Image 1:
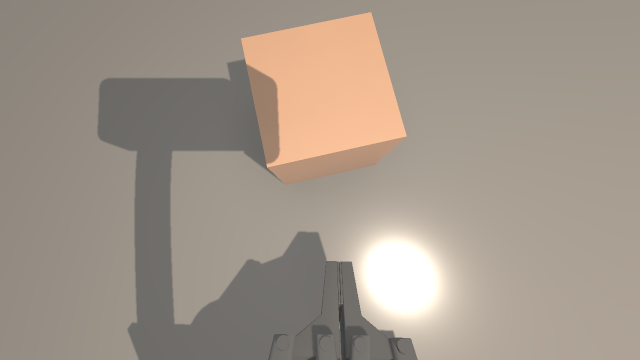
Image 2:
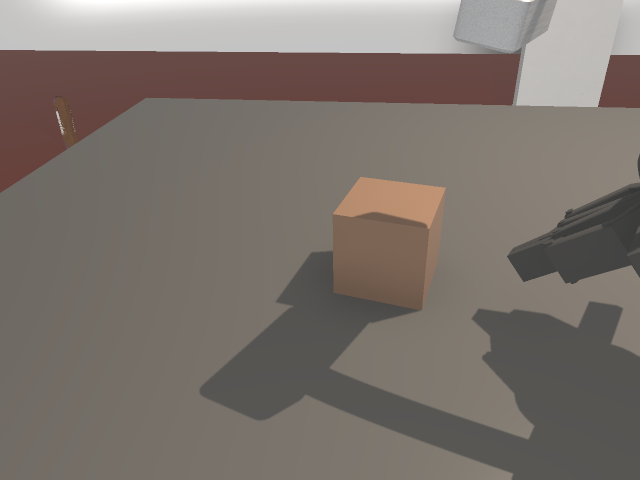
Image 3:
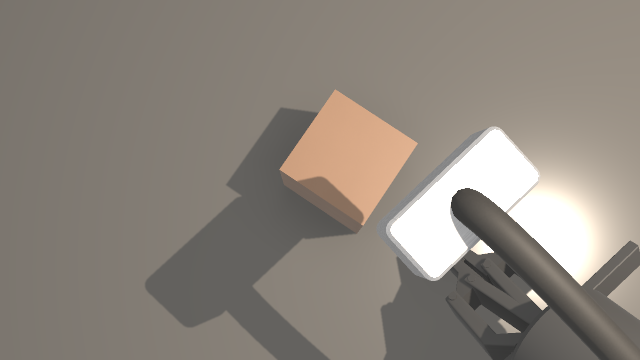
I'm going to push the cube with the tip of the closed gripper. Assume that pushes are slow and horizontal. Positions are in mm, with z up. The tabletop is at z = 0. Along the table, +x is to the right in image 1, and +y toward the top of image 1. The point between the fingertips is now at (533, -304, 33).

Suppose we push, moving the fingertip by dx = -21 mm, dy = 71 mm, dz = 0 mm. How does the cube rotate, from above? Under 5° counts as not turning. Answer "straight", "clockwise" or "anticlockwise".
clockwise

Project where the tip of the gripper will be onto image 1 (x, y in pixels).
(296, 129)

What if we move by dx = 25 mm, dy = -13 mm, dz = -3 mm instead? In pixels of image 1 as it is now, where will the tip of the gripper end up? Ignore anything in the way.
(388, 297)
